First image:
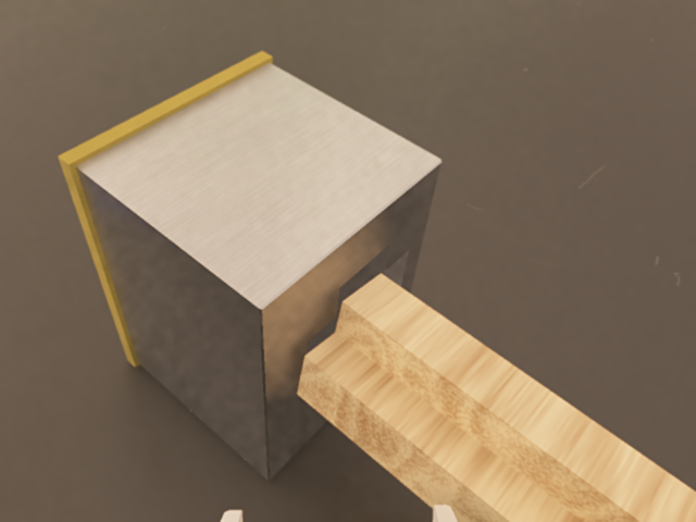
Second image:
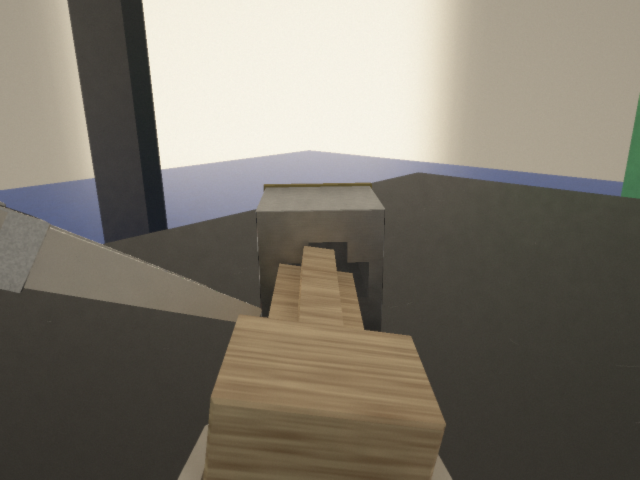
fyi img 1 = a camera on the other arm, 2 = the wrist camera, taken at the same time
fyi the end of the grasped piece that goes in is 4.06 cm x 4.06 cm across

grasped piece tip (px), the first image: (349, 337)
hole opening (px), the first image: (358, 315)
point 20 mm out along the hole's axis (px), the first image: (412, 354)
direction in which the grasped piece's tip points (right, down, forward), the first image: [-0.75, -0.53, 0.39]
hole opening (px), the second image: (328, 280)
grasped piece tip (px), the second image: (313, 282)
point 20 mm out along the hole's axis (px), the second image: (329, 295)
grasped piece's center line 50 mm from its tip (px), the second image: (313, 324)
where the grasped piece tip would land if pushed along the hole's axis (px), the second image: (313, 279)
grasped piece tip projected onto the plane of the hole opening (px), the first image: (340, 330)

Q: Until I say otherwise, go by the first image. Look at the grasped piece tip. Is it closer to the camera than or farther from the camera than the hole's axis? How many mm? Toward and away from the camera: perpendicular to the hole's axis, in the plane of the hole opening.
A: closer, 4.8 mm

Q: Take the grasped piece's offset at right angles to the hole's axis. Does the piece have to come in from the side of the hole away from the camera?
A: No

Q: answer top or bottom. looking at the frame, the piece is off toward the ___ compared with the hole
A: bottom

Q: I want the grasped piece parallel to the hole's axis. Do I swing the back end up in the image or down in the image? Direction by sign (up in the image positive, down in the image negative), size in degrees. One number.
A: +1

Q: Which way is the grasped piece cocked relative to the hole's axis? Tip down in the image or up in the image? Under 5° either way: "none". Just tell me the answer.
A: none

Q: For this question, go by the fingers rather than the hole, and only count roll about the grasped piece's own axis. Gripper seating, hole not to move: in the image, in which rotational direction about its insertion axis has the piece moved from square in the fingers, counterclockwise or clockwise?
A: Clockwise

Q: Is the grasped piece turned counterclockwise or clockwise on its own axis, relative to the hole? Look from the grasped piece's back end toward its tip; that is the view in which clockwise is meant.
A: clockwise

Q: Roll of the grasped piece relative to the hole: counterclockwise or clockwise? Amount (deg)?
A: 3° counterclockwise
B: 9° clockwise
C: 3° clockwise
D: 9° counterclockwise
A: B

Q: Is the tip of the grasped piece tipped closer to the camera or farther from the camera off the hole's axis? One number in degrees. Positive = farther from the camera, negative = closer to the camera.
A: 0
